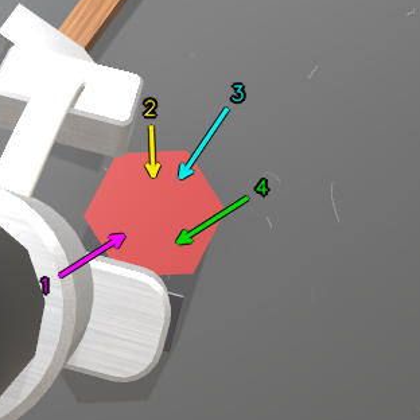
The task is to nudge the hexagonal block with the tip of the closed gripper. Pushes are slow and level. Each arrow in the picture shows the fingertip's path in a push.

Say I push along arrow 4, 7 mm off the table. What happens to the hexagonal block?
It slides, and turns clockwise by about 30° (seen from above).
